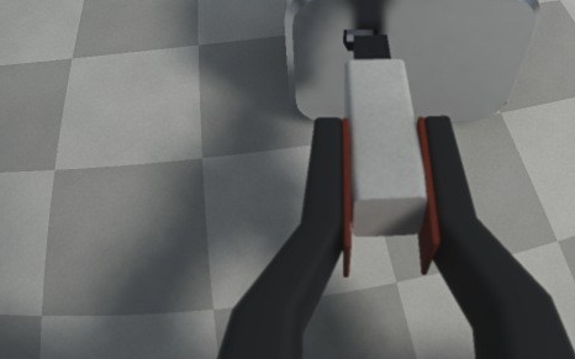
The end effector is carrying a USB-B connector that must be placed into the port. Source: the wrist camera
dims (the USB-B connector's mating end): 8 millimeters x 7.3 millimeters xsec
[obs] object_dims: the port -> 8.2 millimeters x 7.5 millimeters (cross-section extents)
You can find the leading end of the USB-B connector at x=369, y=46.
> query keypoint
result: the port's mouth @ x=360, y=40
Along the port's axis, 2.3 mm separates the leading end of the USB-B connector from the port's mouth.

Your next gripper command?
Swing the USB-B connector's tail end 8 deg further from the camera, pivoting on its leading end. Shift the USB-B connector 2 mm to the left. Then slide it straight in.
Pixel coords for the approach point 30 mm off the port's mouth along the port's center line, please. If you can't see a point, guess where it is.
x=365, y=144
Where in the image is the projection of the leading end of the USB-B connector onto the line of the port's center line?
x=360, y=47
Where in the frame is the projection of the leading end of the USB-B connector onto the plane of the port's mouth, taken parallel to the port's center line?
x=369, y=39
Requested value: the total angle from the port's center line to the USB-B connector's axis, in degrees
9
